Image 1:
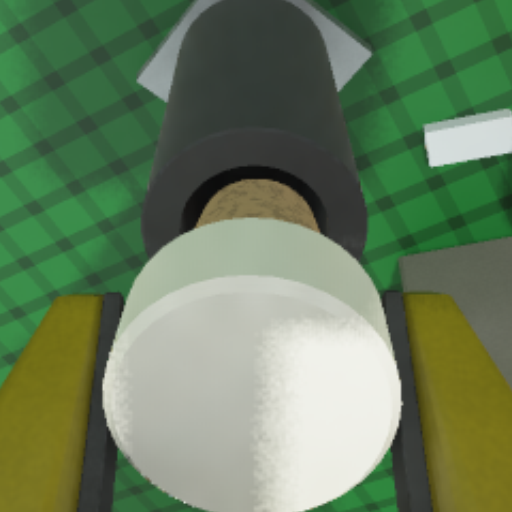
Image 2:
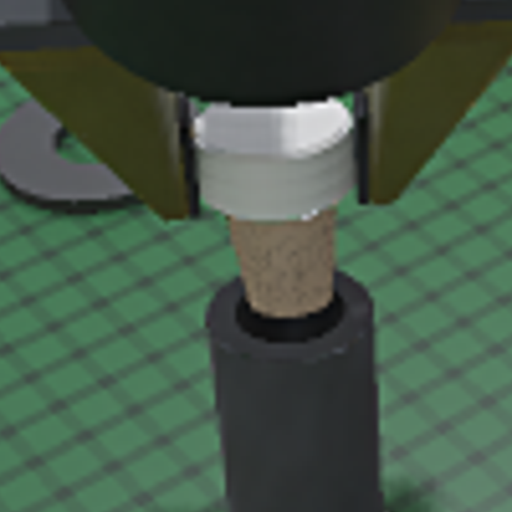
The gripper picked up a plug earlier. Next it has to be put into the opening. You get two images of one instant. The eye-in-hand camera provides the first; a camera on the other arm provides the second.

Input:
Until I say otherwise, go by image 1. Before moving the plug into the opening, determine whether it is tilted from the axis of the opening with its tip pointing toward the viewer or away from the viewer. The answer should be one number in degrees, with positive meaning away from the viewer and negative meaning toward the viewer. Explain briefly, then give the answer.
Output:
Tip at [257, 232]
30 mm back along its center line: [251, 377]
If it were straight, that would be at [259, 399]
The difference has a component of 21.0 px toward the viewer
At about 7.91 px/mm, that's 21.0 / 7.91 = 2.7 mm
Its rear end leans asin(2.7 / 30) = 5° that way, so its tip points away from the viewer
So: 5

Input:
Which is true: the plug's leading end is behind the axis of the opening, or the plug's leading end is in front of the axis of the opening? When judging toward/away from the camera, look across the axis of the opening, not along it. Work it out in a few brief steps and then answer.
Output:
Image 1: tip at [257, 232], opening at [254, 231]
Image 2: tip at [290, 294], opening at [290, 310]
Let g be the gap along the axis, d the offset away from image 1's camera, and s the offset to the right in image 1
s ≈ 0.4 mm
In image 1 it looks 0.1 mm out along the axis: 0.53 g + 0.85 d = 0.1
In image 2 it looks 2.8 mm out along the axis: 0.8 g - 0.6 d + 0.02 s = 2.8
Solving: g = 2.4 mm, d = -1.4 mm
So: in front

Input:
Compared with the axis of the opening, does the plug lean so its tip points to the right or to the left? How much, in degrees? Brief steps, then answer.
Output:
Tip at [257, 232]
30 mm back along its center line: [251, 377]
If it were straight, that would be at [259, 399]
The difference has a component of 7.5 px to the left
At about 10.47 px/mm, that's 7.5 / 10.47 = 0.7 mm
Its rear end leans asin(0.7 / 30) = 1° that way, so its tip points to the right
So: right, 1°
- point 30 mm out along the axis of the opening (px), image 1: [255, 392]
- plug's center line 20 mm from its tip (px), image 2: [279, 197]
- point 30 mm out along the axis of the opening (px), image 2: [278, 169]
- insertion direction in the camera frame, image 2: [-0.03, 0.78, 0.63]
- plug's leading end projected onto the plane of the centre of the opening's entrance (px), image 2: [291, 305]
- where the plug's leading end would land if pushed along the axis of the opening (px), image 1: [257, 222]
